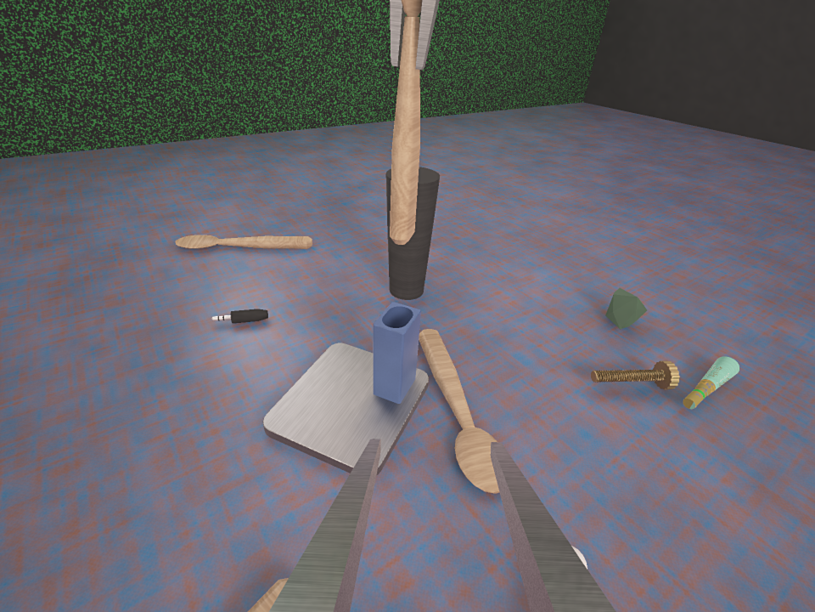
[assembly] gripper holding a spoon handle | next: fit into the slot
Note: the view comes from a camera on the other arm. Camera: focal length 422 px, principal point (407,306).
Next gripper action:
It's lined up and straight, so push it straight in.
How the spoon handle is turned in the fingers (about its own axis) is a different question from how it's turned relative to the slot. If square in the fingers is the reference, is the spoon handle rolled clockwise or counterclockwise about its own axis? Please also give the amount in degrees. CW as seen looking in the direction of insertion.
Clockwise, 12.2°
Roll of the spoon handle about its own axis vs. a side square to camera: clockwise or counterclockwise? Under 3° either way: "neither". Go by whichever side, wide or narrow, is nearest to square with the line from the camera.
Clockwise
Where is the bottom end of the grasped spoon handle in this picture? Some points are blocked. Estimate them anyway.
(401,240)
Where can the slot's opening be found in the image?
(397,316)
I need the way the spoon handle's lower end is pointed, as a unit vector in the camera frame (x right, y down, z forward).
[-0.05, 0.82, 0.57]
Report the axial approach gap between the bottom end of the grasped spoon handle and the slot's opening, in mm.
48.3 mm
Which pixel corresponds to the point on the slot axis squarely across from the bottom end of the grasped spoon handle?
(401,239)
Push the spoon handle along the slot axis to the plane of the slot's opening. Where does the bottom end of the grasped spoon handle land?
(398,318)
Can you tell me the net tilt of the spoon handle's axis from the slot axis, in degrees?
0.1°
